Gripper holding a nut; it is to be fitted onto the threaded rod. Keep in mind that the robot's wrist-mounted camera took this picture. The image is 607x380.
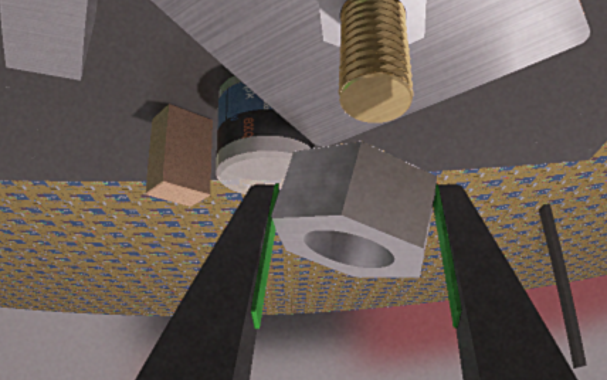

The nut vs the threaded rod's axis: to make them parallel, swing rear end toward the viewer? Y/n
yes
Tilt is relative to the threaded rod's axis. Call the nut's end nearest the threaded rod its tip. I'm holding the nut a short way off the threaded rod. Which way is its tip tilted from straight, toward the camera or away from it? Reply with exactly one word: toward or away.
toward
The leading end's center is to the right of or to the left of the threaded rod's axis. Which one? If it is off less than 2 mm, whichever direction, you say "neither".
left
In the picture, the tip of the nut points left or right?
right
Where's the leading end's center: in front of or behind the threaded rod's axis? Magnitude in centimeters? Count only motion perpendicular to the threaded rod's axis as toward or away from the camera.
in front, 0.03 cm
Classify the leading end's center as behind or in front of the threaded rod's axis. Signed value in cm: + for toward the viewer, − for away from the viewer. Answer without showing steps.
+0.03
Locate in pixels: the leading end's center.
(366, 183)
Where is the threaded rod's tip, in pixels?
(375, 100)
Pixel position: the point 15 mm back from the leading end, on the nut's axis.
(350, 242)
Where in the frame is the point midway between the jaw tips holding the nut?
(356, 192)
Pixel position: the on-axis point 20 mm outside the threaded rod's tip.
(377, 164)
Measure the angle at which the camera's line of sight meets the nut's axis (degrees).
63°
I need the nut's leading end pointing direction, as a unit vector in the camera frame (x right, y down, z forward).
[0.23, -0.79, 0.57]
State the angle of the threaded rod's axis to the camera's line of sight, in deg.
49°
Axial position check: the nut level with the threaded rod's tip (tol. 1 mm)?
no
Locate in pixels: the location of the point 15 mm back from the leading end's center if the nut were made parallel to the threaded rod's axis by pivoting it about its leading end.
(366, 241)
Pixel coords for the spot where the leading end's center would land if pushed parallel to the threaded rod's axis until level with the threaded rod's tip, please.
(364, 100)
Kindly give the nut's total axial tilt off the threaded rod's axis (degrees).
14°
